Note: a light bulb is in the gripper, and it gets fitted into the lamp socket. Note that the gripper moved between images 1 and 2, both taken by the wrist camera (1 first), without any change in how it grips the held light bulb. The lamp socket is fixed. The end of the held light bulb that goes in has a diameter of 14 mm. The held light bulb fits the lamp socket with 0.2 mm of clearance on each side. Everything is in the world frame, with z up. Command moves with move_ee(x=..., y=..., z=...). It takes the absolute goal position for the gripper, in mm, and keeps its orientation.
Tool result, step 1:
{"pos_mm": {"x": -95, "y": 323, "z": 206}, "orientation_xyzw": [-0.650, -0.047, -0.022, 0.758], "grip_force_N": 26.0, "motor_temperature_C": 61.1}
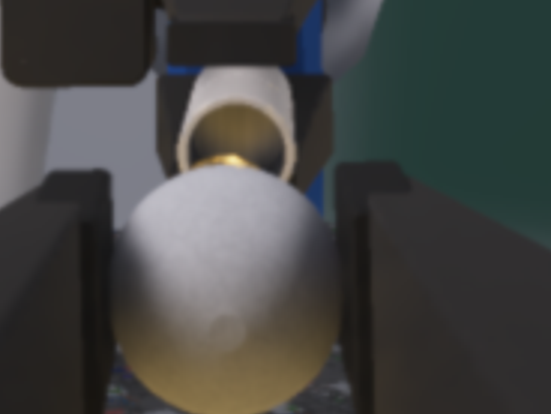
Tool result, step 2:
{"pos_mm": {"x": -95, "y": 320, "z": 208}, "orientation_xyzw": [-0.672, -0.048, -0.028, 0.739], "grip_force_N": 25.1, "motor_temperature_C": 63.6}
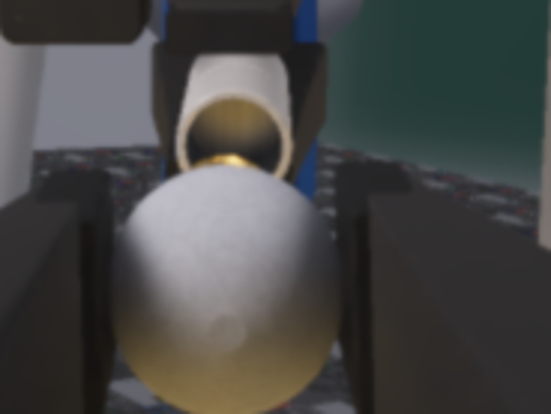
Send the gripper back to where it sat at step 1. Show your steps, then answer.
Now at {"x": -95, "y": 320, "z": 208}
Move by {"x": 0, "y": 3, "z": -2}
x: -95 + 0 = -95
y: 320 + 3 = 323
z: 208 - 2 = 206
Final answer: move_ee(x=-95, y=323, z=206)
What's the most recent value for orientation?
[-0.672, -0.048, -0.028, 0.739]
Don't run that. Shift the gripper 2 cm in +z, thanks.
move_ee(x=-95, y=320, z=228)
